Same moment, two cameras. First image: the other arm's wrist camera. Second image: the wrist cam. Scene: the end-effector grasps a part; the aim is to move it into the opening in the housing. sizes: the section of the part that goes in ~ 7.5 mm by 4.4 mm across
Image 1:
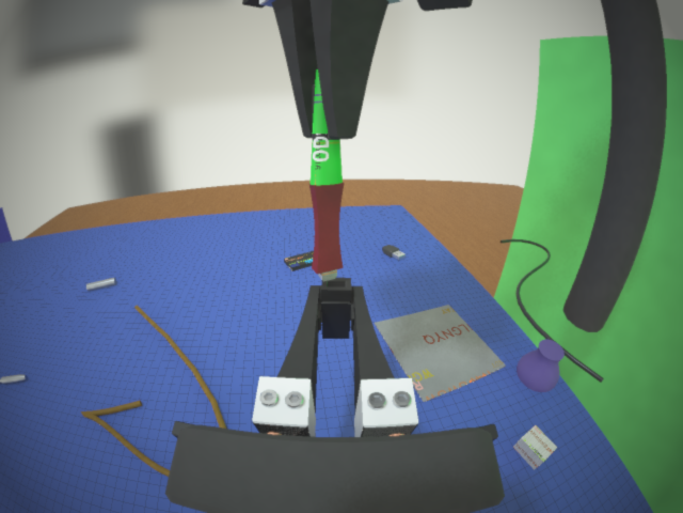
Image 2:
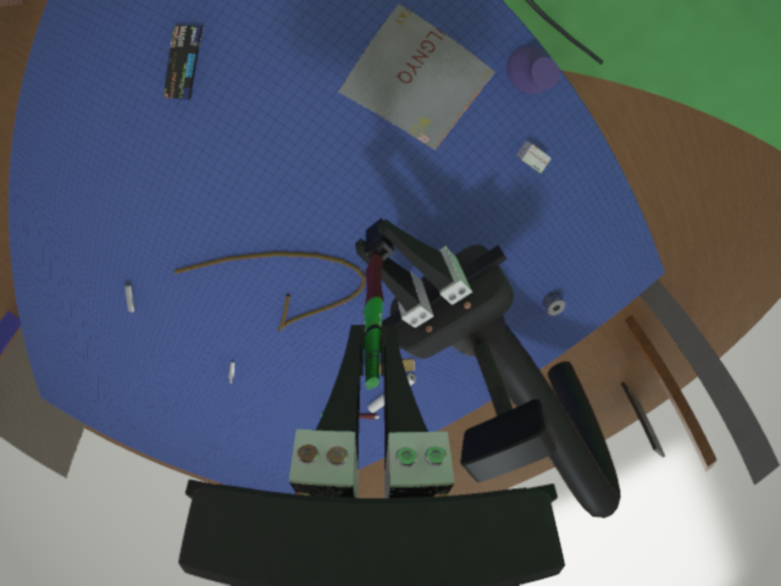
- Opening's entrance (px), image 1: (336, 283)
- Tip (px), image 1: (327, 278)
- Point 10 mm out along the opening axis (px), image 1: (336, 264)
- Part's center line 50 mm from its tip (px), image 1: (326, 168)
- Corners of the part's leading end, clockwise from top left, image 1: (320, 278), (331, 275), (334, 278), (323, 281)
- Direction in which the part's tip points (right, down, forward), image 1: [-0.01, 0.90, 0.43]
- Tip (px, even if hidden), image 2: (374, 259)
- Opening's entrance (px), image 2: (379, 253)
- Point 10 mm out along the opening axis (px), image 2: (380, 262)
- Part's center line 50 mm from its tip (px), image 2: (373, 315)
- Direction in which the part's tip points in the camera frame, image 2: [-0.03, -0.62, 0.79]
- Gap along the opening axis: 2 mm
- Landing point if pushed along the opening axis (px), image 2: (374, 256)
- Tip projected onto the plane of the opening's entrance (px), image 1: (327, 283)

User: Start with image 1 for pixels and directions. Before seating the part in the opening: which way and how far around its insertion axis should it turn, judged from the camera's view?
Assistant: clockwise 27°

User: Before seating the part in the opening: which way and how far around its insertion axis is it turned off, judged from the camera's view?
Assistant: counterclockwise 27°

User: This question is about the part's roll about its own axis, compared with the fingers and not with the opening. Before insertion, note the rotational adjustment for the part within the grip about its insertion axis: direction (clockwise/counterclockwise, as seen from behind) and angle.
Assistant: Counterclockwise, 20°

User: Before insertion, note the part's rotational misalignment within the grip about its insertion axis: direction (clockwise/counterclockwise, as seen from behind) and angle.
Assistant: Clockwise, 20°

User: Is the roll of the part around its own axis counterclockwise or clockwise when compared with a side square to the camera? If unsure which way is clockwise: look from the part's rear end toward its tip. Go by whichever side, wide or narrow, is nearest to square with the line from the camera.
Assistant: Counterclockwise

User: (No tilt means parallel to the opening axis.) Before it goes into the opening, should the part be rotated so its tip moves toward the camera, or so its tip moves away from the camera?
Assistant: It should be rotated so its tip moves away from the camera.

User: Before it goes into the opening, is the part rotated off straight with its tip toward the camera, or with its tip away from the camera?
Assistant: It's rotated with its tip toward the camera.
